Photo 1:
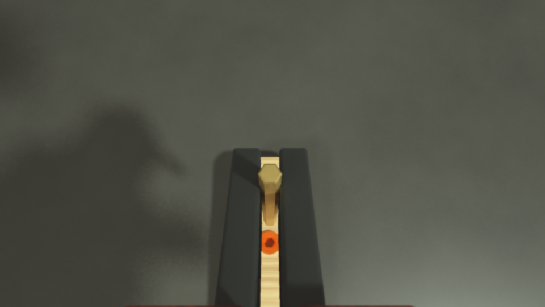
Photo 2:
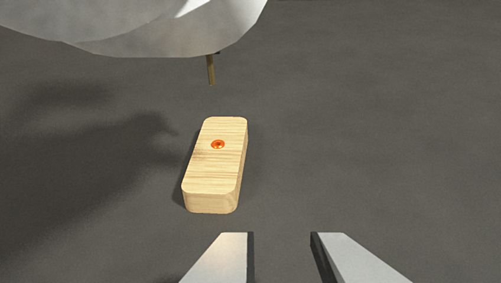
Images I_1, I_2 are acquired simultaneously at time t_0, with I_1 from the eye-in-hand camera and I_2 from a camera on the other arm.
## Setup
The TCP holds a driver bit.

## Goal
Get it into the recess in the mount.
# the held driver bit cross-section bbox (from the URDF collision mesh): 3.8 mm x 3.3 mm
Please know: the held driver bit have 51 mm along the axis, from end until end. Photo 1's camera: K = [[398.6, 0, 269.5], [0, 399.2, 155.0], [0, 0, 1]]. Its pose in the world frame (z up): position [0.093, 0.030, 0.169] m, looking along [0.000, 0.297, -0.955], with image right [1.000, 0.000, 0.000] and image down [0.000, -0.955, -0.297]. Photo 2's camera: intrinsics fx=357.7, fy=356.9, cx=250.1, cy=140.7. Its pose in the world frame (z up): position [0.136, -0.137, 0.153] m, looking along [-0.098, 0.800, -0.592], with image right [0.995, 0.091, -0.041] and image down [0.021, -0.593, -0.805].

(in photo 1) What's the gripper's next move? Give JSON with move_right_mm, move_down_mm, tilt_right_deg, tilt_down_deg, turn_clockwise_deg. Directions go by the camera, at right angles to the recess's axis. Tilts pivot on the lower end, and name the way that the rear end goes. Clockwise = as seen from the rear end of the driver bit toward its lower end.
{"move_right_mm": -0.3, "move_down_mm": 2.5, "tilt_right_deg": 0, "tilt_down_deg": 0, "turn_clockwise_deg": 0}
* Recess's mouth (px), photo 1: [269, 242]
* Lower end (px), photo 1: [270, 220]
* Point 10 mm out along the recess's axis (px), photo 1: [269, 239]
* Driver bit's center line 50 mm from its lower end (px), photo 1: [270, 175]
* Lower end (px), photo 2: [212, 84]
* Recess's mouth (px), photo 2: [217, 143]
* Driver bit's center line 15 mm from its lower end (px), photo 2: [209, 60]
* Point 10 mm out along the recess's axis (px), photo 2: [216, 130]
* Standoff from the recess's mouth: 40.7 mm
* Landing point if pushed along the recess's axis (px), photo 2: [218, 140]
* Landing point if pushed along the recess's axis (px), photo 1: [270, 235]
